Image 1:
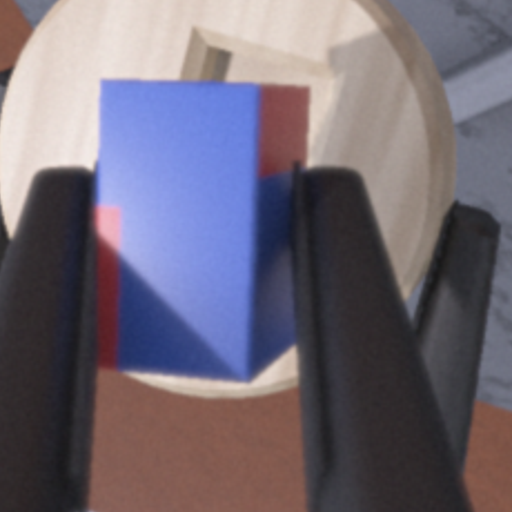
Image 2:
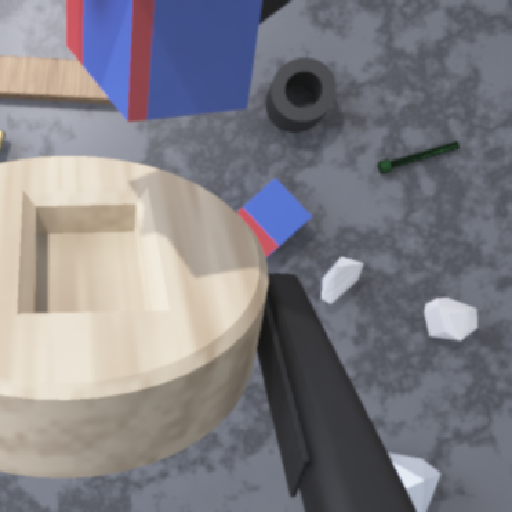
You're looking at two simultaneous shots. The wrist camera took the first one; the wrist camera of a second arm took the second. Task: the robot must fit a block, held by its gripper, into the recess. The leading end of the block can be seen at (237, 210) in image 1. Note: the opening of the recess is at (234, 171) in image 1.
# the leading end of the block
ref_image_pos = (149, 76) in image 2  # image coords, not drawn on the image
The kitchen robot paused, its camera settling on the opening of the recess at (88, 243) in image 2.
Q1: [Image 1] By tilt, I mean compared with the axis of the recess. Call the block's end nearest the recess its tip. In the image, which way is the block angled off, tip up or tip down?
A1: Tip down
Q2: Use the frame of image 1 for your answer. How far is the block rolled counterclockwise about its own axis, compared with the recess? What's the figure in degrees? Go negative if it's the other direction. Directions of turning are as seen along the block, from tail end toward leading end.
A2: 14
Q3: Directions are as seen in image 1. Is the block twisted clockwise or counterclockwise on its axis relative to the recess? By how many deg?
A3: Counterclockwise, 14°
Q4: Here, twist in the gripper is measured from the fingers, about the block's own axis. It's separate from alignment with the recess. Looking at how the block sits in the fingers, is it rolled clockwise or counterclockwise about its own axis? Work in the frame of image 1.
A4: Clockwise
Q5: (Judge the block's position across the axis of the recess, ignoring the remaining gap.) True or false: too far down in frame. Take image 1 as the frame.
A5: True
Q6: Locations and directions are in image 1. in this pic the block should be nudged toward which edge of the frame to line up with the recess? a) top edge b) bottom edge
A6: a
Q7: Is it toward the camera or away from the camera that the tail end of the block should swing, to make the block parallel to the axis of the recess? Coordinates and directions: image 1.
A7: Away
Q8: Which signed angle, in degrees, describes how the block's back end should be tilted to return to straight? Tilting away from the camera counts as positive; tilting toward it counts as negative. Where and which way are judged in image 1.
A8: +2°
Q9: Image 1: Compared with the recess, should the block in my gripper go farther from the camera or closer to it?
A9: It should go farther from the camera.
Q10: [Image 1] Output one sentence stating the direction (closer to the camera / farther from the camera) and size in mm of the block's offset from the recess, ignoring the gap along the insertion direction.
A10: The block is 6 mm closer to the camera.
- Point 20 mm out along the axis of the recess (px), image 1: (185, 187)
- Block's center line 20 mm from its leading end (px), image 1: (183, 227)
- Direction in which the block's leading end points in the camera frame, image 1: [0.27, -0.11, 0.96]
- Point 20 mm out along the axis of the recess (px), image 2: (89, 118)
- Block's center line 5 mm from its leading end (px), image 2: (151, 37)
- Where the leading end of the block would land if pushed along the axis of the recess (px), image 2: (140, 241)
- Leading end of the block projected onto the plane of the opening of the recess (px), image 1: (293, 186)
